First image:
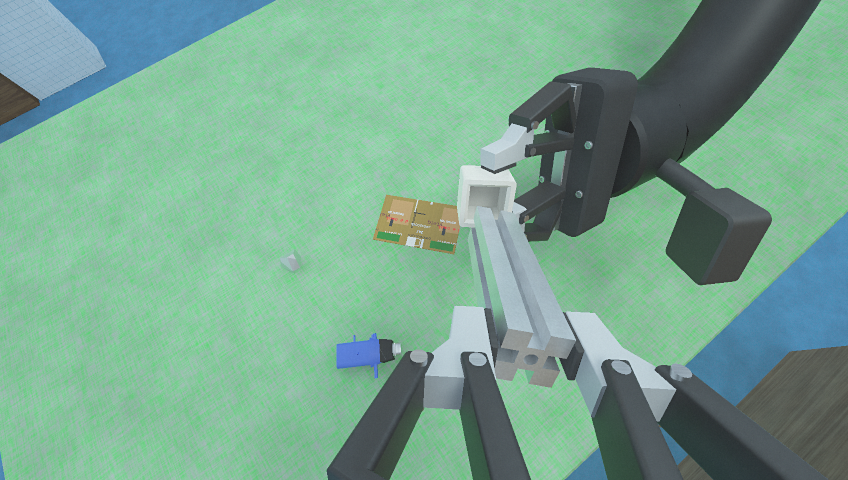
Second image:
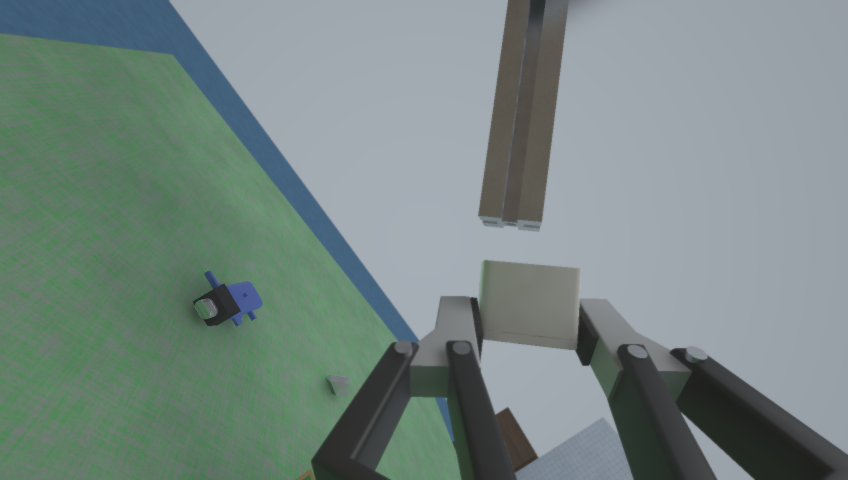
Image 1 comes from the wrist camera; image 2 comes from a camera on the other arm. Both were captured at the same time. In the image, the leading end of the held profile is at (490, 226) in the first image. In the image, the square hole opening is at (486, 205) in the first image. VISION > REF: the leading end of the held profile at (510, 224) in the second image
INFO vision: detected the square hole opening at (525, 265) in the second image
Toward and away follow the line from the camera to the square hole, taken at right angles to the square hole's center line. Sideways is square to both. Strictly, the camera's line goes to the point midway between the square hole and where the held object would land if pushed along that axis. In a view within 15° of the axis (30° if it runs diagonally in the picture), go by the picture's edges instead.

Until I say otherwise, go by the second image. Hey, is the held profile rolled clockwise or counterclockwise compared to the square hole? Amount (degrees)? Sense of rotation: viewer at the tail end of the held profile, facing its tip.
clockwise, 9°
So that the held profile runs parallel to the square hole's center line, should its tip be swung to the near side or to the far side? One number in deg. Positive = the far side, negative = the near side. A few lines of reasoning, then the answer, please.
Tip at (510, 224)
50 mm back along its center line: (527, 88)
If it were straight, that would be at (520, 86)
The difference has a component of 1.8 px to the far side
At about 1.46 px/mm, that's 1.8 / 1.46 = 1.2 mm
Its tail end leans asin(1.2 / 50) = 1° that way, so its tip points to the near side
Answer: 1
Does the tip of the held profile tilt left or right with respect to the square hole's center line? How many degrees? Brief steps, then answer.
Tip at (510, 224)
50 mm back along its center line: (527, 88)
If it were straight, that would be at (520, 86)
The difference has a component of 7.7 px right
At about 2.89 px/mm, that's 7.7 / 2.89 = 2.7 mm
Its tail end leans asin(2.7 / 50) = 3° that way, so its tip points left
Answer: left, 3°
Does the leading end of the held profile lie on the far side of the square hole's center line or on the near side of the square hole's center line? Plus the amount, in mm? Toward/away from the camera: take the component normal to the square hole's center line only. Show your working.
The second image: tip at (510, 224), square hole at (525, 265)
The first image: tip at (490, 226), square hole at (486, 205)
Let g be the gap along the axis, d the offset away from the second image's camera, and s the offset to the right in the second image
s ≈ -6.0 mm
In the second image it looks 13.7 mm out along the axis: 1.0 g - 0.04 d = 13.7
In the first image it looks -1.6 mm across the axis (right is positive): -0.87 d + 0.5 s = -1.6
Solving: g = 13.6 mm, d = -1.6 mm
Answer: near side, 1.6 mm
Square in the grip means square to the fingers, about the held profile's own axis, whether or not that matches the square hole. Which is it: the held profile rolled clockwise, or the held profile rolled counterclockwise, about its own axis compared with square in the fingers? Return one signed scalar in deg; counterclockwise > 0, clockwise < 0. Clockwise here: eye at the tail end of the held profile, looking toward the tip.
-9
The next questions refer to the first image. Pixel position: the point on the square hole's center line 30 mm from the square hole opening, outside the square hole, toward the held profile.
(495, 231)
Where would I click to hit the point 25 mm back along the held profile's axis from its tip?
(497, 248)
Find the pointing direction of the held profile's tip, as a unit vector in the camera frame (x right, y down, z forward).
[0.04, -0.46, 0.89]
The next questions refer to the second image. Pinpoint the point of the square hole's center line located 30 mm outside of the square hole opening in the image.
(531, 179)
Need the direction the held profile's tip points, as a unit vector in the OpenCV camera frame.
[-0.15, 0.98, -0.09]
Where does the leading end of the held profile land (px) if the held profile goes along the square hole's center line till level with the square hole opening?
(507, 263)
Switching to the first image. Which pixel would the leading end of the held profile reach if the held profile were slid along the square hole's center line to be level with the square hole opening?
(487, 214)
